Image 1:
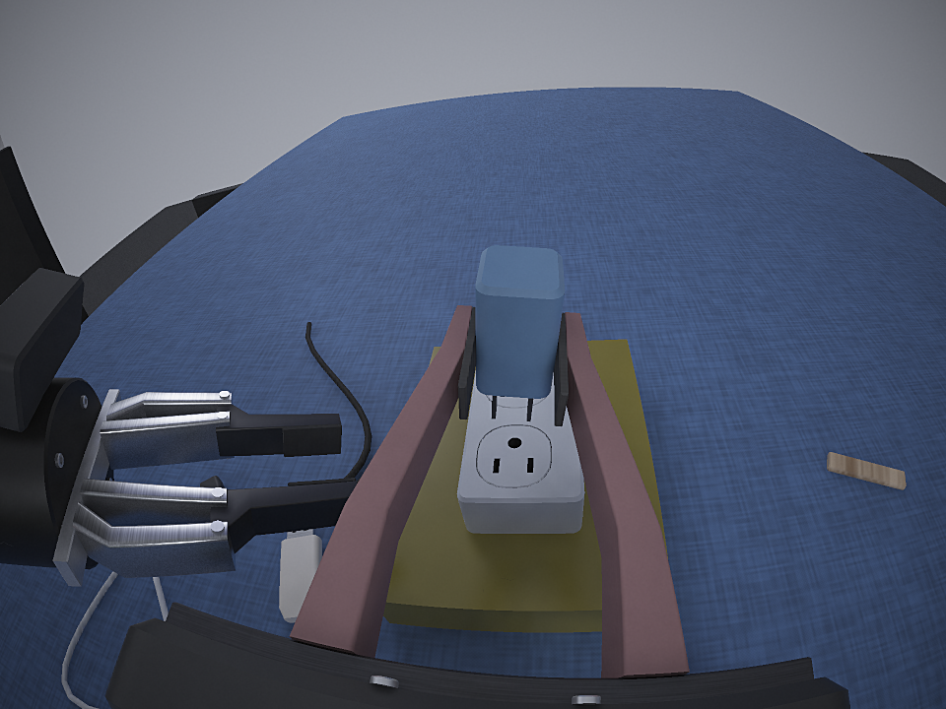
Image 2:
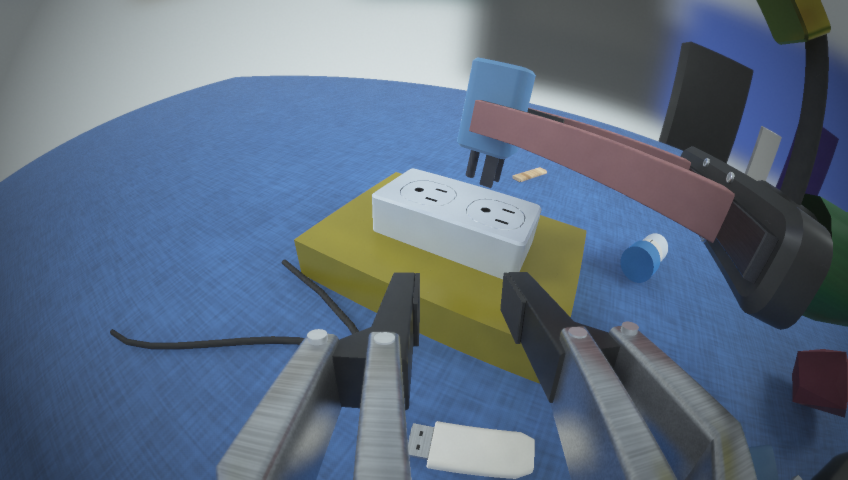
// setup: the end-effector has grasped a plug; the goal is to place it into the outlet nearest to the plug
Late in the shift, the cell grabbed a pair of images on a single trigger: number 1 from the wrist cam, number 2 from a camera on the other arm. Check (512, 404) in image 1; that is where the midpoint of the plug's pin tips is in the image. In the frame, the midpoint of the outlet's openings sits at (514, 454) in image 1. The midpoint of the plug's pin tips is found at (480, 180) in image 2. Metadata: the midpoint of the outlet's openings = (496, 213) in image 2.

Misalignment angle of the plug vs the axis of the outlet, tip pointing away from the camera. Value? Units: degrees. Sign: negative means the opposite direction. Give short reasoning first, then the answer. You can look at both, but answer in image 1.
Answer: Tip at (512, 404)
50 mm back along its center line: (519, 293)
If it were straight, that would be at (498, 289)
The difference has a component of 5.6 px towards the camera
At about 1.71 px/mm, that's 5.6 / 1.71 = 3.3 mm
Its tail end leans asin(3.3 / 50) = 4° that way, so its tip points away from the camera
So: +4
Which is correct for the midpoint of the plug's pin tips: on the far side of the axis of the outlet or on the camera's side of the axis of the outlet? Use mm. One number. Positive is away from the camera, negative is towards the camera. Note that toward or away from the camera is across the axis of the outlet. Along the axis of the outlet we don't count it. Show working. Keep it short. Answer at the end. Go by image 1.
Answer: Image 1: tip at (512, 404), outlet at (514, 454)
Image 2: tip at (480, 180), outlet at (496, 213)
Let g be the gap along the axis, d the offset away from image 1's camera, and s the offset to the right in image 1
s ≈ 1.5 mm
In image 1 it looks 18.8 mm out along the axis: 0.63 g + 0.78 d = 18.8
In image 2 it looks 15.1 mm out along the axis: 0.87 g + 0.04 d + 0.49 s = 15.1
Solving: g = 16.0 mm, d = 11.2 mm
So: +11.2
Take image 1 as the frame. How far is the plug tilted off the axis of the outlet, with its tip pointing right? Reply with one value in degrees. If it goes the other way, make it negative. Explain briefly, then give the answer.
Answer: Tip at (512, 404)
50 mm back along its center line: (519, 293)
If it were straight, that would be at (498, 289)
The difference has a component of 19.9 px right
At about 3.27 px/mm, that's 19.9 / 3.27 = 6.1 mm
Its tail end leans asin(6.1 / 50) = 7° that way, so its tip points left
So: -7
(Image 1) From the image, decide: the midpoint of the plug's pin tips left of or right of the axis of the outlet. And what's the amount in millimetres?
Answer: Right, 1.5 mm
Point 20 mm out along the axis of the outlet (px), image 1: (509, 419)
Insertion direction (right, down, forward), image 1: [0.13, 0.77, 0.62]
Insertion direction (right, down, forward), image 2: [-0.05, 0.81, 0.58]
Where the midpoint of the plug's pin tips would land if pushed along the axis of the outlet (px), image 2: (476, 206)
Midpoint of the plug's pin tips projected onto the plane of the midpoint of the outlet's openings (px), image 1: (515, 432)
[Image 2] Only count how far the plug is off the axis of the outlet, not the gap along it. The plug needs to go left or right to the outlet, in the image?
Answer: Right
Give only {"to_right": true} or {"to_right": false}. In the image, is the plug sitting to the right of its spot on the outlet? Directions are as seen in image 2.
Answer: {"to_right": false}
